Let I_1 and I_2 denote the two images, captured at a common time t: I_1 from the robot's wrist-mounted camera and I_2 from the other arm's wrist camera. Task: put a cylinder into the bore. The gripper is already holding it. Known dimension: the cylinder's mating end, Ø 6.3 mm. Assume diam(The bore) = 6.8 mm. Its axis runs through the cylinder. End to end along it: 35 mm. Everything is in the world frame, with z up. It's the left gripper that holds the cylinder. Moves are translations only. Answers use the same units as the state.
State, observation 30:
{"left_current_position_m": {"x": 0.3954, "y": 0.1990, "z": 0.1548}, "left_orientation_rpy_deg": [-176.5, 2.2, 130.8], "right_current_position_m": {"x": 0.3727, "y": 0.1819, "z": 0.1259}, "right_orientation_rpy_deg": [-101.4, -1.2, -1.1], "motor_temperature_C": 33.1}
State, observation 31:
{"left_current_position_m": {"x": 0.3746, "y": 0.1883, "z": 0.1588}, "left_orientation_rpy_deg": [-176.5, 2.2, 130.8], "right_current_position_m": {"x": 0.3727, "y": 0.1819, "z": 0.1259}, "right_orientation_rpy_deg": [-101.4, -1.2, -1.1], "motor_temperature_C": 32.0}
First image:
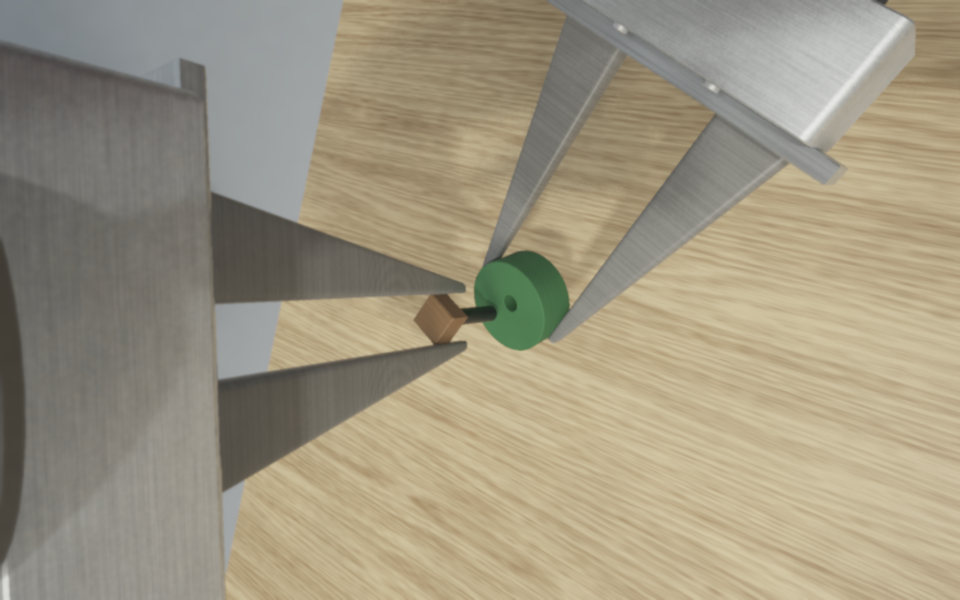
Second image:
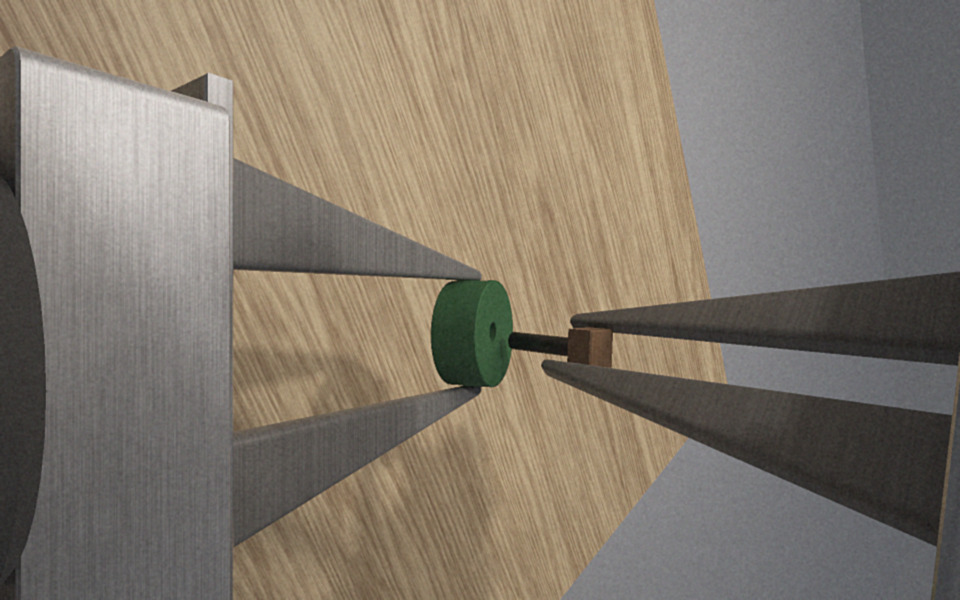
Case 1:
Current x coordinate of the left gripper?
0.3746
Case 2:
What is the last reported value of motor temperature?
32.0 C
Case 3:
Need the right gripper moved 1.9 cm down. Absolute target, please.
{"x": 0.3727, "y": 0.1819, "z": 0.1069}
